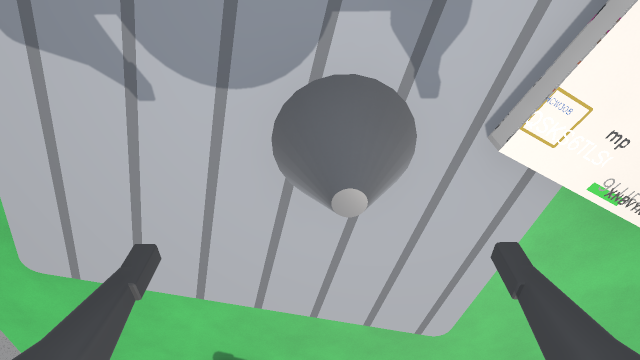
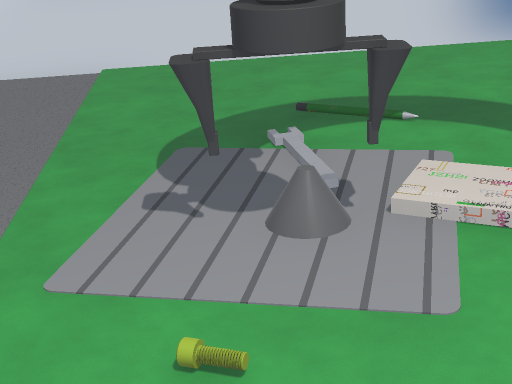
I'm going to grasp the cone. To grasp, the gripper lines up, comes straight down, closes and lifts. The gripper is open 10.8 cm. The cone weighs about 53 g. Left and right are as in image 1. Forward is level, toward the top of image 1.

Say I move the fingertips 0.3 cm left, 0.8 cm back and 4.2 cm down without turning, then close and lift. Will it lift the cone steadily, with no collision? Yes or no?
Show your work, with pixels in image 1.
Open fingertips: [193, 195] and [441, 193]
Their height above the table: 1.8 cm
Way in: clear.
The fingers overlap it by 1.6 cm from their tips.
They meet a corner or a slope.
That's too steep for friction to hold.
Answer: No

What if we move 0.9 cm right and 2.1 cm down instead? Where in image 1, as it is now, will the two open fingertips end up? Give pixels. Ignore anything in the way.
[204, 211] and [494, 209]

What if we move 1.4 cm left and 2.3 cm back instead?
[136, 296] and [435, 295]

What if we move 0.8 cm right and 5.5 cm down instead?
[222, 163] and [461, 161]

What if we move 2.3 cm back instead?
[176, 296] and [474, 296]

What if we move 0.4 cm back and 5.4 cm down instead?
[206, 170] and [443, 169]

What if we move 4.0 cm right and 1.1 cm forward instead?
[279, 227] and [632, 225]

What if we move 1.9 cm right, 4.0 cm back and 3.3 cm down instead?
[248, 262] and [482, 261]

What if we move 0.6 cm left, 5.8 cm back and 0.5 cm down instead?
[183, 339] and [436, 339]
